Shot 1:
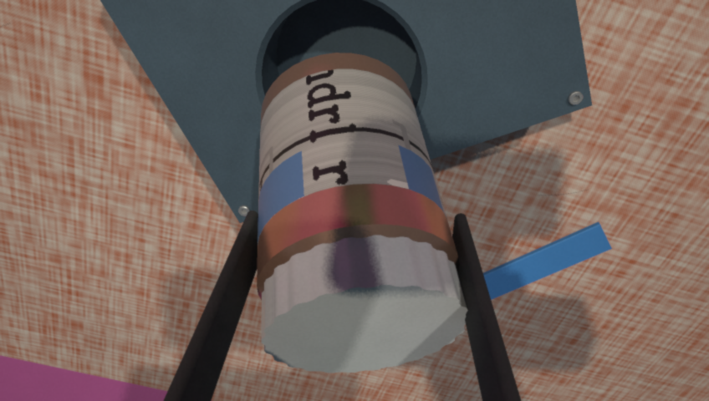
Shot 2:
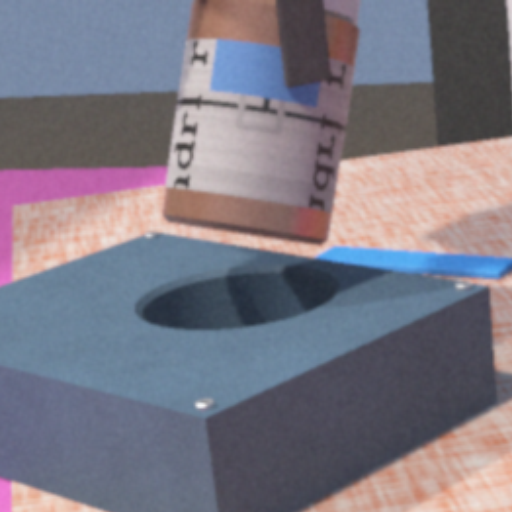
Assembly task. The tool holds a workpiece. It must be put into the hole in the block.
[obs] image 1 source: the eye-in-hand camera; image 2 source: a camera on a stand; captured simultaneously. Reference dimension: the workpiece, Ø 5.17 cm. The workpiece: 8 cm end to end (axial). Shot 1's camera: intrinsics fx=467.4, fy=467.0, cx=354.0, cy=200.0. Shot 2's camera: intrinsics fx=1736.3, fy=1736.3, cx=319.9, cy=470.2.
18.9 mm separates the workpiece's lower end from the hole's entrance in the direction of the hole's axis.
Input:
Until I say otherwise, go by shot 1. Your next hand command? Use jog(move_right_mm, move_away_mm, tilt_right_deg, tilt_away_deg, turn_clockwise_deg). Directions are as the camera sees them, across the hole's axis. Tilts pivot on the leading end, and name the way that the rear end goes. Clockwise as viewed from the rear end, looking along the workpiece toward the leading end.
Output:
jog(-1.0, -4.7, -13, -18, 0)
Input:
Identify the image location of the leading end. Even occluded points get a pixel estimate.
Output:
(337, 115)
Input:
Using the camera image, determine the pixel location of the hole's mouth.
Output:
(341, 84)
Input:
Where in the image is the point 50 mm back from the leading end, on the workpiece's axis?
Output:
(352, 233)
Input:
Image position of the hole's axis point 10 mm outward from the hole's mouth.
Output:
(339, 93)
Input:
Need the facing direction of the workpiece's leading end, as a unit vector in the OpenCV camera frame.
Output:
[-0.11, -0.77, 0.62]
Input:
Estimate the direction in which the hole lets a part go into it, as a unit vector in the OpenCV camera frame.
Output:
[0.04, -0.51, 0.86]
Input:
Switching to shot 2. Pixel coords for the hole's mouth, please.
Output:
(237, 295)
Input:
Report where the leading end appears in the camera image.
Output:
(244, 234)
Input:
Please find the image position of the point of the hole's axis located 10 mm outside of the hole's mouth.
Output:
(233, 265)
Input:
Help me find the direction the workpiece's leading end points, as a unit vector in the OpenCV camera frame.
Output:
[-0.15, 0.98, 0.11]
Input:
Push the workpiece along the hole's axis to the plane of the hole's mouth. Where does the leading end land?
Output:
(251, 292)
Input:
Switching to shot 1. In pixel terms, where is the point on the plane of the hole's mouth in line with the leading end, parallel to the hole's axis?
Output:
(341, 97)
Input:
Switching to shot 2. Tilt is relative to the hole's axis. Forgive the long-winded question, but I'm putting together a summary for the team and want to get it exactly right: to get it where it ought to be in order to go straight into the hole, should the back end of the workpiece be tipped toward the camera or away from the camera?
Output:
Toward
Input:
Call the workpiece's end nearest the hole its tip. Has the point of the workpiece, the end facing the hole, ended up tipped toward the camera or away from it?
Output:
Toward the camera
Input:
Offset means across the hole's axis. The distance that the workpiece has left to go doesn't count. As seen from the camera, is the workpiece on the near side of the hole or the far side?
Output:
far
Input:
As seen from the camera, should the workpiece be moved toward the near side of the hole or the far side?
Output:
near
